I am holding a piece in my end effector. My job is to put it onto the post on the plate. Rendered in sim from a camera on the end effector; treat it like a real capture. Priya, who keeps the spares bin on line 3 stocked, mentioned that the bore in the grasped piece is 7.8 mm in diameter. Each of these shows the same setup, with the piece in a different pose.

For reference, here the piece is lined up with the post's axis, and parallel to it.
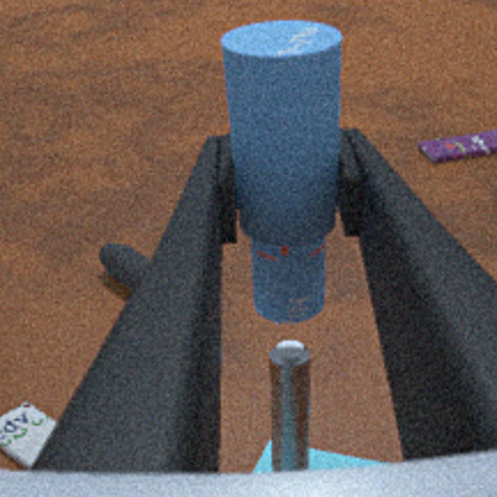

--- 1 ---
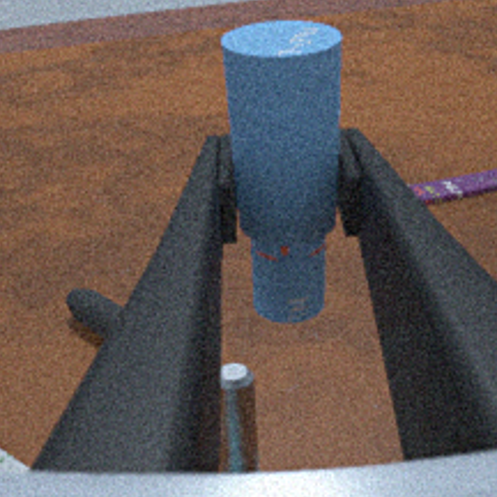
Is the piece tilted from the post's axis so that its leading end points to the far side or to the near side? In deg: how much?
Far side, 5°
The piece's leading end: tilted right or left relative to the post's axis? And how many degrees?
Left, 1°
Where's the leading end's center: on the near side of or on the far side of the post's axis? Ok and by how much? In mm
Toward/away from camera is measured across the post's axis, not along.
Far side, 1 mm
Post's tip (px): (233, 371)
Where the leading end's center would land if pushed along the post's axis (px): (291, 363)
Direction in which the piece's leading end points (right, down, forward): [0.07, 0.95, 0.30]
